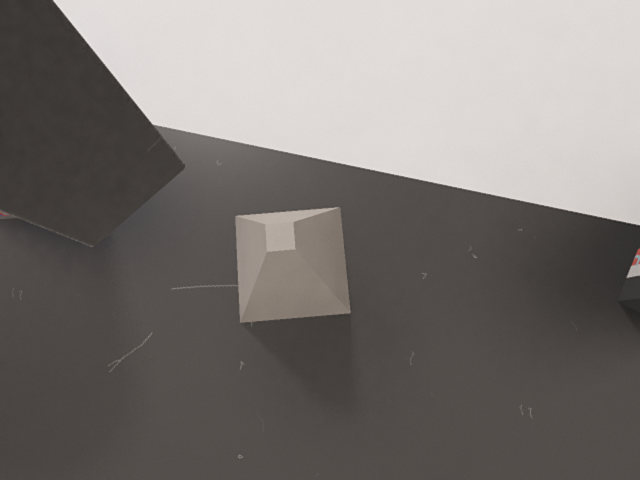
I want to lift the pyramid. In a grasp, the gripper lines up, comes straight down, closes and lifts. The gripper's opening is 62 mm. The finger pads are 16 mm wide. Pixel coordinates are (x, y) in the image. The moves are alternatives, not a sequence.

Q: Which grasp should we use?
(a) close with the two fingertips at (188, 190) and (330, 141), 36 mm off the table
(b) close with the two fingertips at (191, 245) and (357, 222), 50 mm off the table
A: (b)
